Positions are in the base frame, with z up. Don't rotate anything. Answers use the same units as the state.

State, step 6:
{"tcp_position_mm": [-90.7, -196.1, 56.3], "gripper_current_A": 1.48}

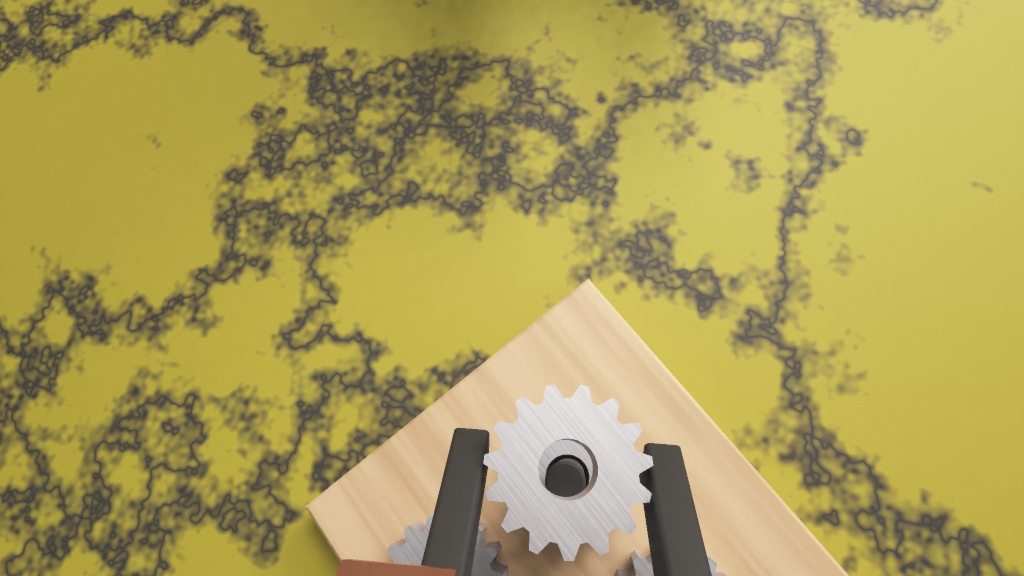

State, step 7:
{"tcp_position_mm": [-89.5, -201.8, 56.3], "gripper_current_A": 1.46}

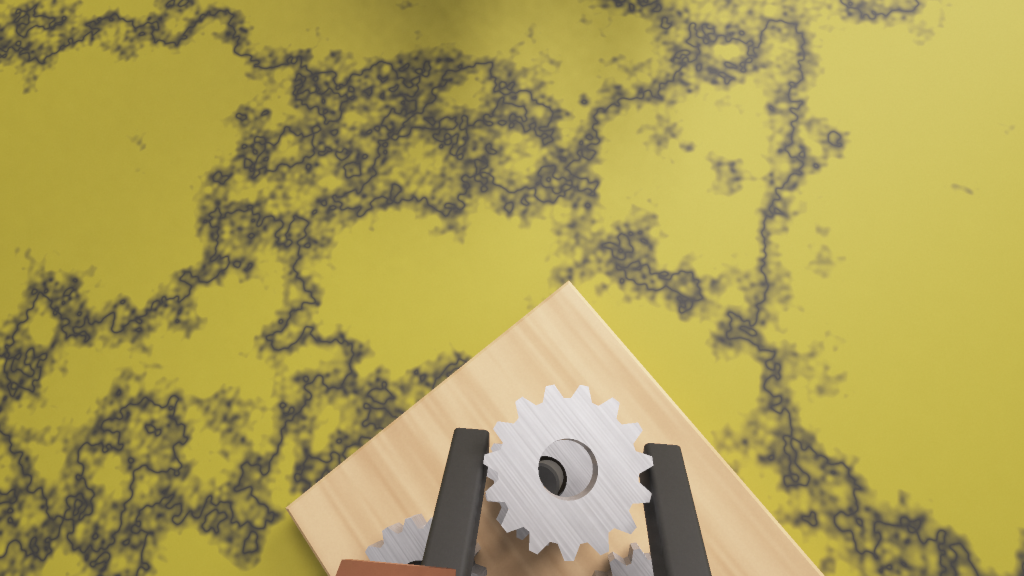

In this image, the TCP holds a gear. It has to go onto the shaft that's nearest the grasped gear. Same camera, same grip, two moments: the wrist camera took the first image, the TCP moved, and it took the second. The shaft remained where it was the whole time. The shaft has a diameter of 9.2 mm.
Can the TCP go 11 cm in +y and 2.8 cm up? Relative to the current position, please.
[0.0, 110.0, 28.0]
